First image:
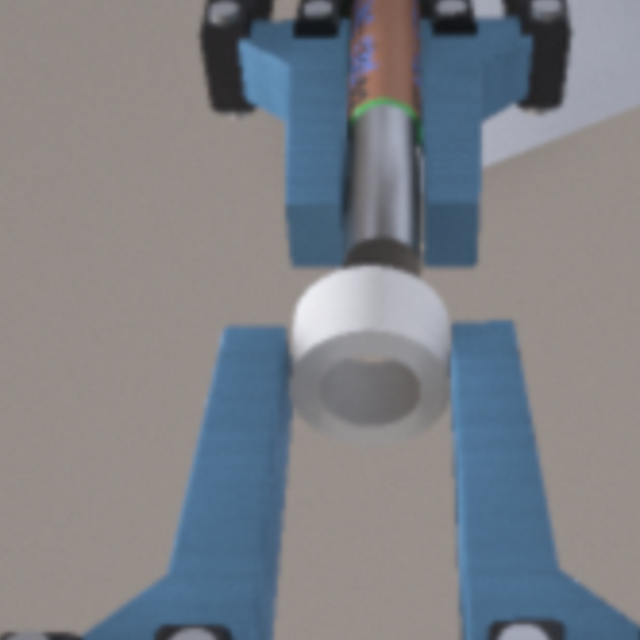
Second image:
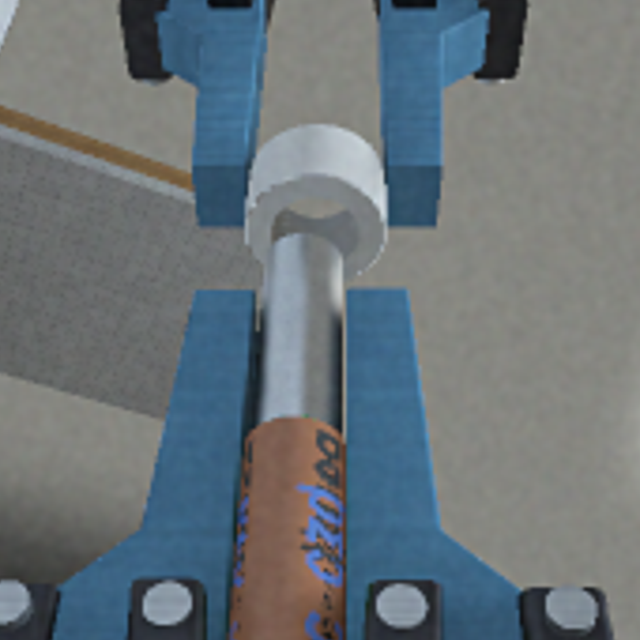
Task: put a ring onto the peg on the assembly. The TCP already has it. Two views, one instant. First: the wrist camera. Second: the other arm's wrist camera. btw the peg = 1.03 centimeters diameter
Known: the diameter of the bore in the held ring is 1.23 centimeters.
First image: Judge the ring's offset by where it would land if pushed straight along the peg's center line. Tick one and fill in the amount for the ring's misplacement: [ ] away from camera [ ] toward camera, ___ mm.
Away from camera, 2.1 mm
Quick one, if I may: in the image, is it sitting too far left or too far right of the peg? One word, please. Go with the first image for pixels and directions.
left
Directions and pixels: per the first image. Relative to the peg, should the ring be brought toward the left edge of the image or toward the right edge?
It should be brought toward the right edge.
